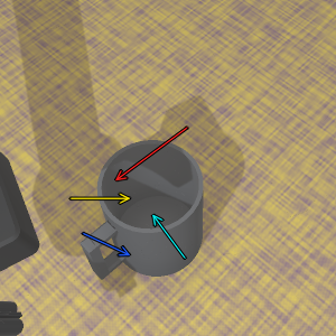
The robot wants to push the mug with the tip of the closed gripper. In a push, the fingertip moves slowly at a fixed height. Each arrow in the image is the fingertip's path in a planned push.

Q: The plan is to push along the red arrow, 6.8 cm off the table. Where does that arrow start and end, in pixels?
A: From (186, 127) to (116, 179)

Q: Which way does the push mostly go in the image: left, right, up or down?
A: left

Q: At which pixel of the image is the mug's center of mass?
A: (150, 219)

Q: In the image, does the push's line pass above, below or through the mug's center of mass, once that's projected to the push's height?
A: Above it

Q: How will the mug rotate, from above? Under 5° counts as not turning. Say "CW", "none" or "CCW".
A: CCW
